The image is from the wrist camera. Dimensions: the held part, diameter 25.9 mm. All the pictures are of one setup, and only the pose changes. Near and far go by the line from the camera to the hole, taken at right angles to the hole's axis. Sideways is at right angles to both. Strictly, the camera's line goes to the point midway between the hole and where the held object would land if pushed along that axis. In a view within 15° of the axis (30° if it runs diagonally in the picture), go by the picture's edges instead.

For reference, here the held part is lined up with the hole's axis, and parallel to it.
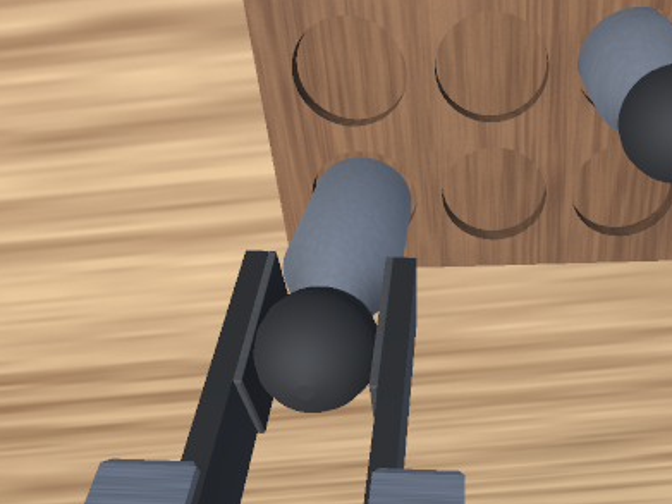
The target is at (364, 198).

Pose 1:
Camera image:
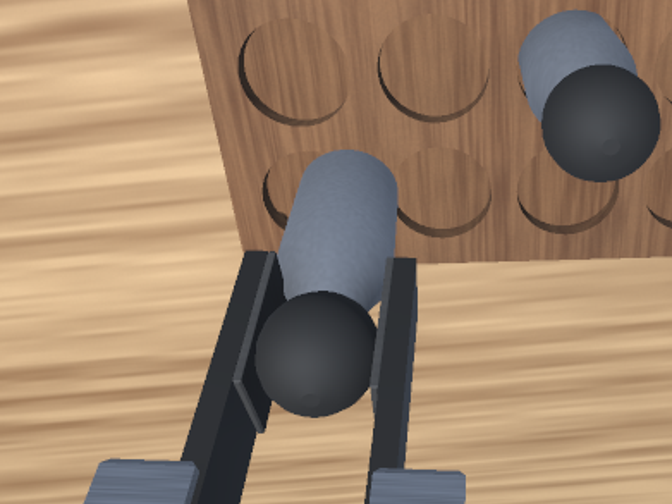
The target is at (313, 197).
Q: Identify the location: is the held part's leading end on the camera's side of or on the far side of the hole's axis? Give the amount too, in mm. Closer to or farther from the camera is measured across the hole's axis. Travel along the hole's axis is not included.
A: camera's side, 8.4 mm

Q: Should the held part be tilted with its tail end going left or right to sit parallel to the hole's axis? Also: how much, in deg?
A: left, 5°
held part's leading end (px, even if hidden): (349, 191)
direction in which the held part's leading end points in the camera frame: [-0.07, -0.51, 0.86]

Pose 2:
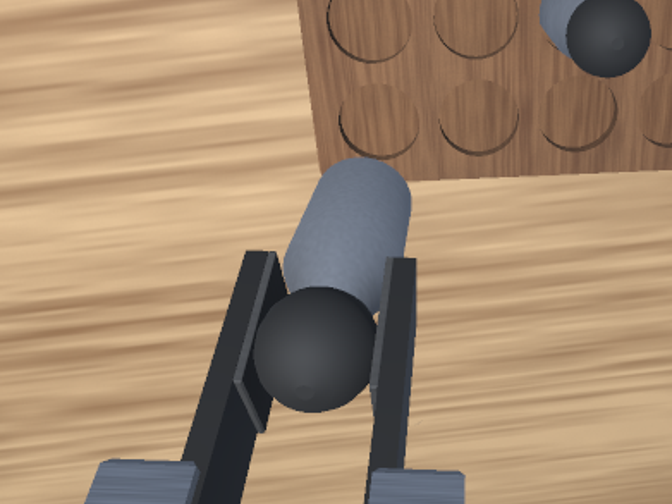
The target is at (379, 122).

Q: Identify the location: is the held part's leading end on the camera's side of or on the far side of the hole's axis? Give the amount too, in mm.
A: far side, 2.1 mm

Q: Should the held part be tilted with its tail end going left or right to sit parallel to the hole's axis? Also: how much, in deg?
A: right, 1°
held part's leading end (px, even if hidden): (364, 200)
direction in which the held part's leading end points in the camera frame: [-0.01, -0.45, 0.89]

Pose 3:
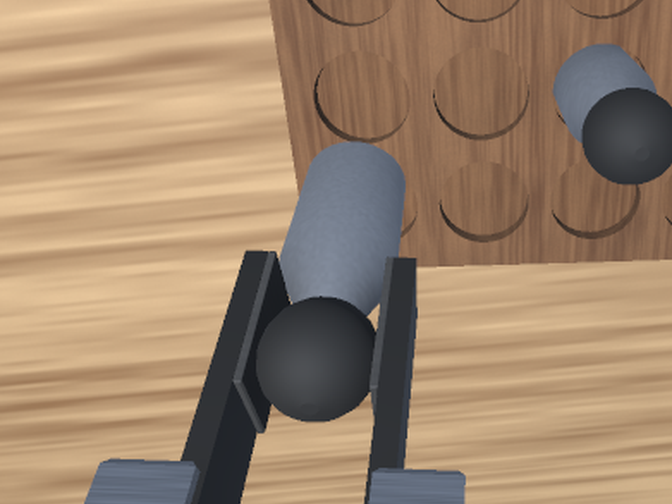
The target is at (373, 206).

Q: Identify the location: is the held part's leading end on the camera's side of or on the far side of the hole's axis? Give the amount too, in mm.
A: camera's side, 19.0 mm

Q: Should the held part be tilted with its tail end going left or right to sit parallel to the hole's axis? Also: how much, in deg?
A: left, 5°
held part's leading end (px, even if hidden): (356, 182)
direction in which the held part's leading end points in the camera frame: [-0.03, -0.57, 0.82]

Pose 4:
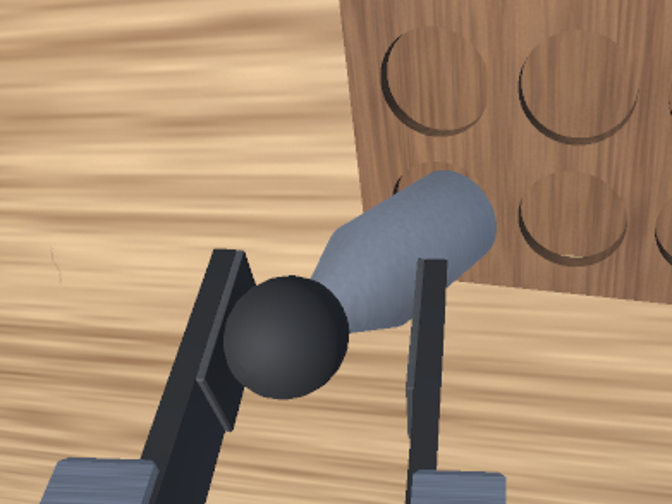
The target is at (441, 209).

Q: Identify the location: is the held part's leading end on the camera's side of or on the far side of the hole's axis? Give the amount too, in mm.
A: camera's side, 2.9 mm

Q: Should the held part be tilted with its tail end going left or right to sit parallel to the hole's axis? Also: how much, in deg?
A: right, 17°
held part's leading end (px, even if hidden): (454, 215)
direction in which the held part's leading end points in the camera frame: [0.51, -0.36, 0.78]

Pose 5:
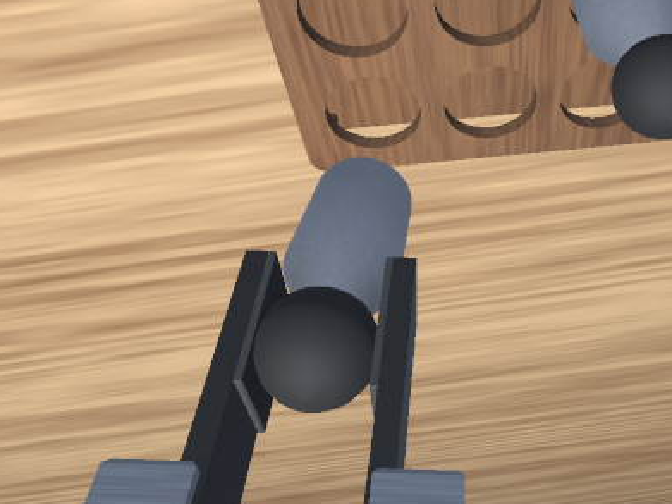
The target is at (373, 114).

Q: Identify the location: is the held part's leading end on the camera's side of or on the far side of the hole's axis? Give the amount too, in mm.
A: far side, 3.2 mm

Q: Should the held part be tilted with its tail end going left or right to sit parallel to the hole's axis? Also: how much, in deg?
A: right, 7°
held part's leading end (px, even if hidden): (364, 200)
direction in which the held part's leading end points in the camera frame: [-0.01, -0.45, 0.89]
